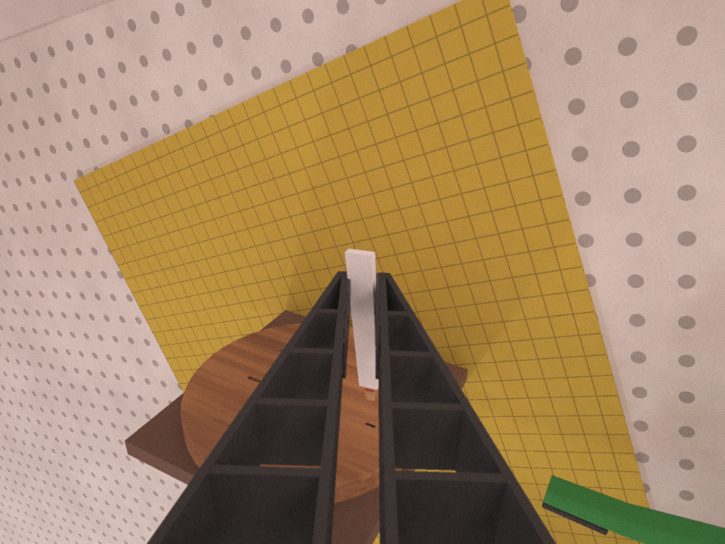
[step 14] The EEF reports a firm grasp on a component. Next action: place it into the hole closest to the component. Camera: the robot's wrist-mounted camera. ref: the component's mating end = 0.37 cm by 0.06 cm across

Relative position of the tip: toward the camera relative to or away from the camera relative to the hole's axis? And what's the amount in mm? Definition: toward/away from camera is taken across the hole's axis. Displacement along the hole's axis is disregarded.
4.4 mm toward
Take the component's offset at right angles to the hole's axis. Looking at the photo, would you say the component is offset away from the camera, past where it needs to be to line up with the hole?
No
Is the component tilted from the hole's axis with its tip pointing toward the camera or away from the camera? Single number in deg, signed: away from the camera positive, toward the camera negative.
-2
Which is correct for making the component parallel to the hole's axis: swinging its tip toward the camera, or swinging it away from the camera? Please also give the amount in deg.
2 degrees away
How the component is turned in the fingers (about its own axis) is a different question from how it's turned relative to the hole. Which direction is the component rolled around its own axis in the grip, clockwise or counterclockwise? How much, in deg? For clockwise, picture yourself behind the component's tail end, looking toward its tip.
Unclear from this view: probably between 33 degrees clockwise and 3 degrees counterclockwise. A closer look or another angle would help.
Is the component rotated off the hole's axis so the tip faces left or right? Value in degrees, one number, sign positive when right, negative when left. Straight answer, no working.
5
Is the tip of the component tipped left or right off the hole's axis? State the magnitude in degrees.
5 degrees right
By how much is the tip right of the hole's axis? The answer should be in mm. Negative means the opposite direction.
-0.5
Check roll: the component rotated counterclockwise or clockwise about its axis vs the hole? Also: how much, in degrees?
Can't tell exactly from this view: somewhere between 14 degrees clockwise and 22 degrees counterclockwise. A closer look or another angle would help.
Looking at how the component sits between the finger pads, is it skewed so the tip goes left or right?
Right
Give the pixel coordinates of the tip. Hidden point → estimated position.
(370, 399)
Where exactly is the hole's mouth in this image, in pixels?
(370, 425)
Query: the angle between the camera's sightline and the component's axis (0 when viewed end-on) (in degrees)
51
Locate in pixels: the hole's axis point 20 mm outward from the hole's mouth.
(372, 385)
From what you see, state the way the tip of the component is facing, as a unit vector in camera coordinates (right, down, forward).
[0.06, 0.89, 0.45]
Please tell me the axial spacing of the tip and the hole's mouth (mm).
16.9
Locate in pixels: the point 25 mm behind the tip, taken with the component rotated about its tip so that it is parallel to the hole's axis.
(372, 344)
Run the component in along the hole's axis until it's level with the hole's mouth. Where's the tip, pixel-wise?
(368, 433)
